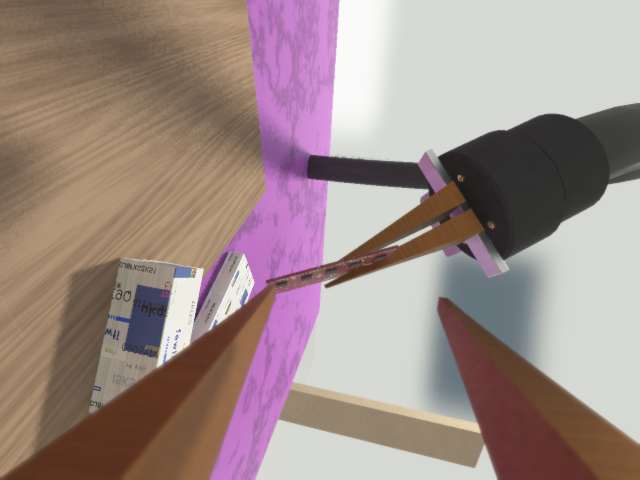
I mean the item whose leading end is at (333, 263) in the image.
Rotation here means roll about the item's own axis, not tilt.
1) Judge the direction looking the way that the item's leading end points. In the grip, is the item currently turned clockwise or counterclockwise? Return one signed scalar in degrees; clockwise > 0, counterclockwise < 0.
-11

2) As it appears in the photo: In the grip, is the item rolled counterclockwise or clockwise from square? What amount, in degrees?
Clockwise, 11 deg

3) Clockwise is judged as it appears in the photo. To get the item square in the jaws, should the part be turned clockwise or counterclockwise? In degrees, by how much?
Counterclockwise, 11 deg

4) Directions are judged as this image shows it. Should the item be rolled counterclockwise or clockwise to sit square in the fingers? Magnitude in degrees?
Counterclockwise, 11 deg
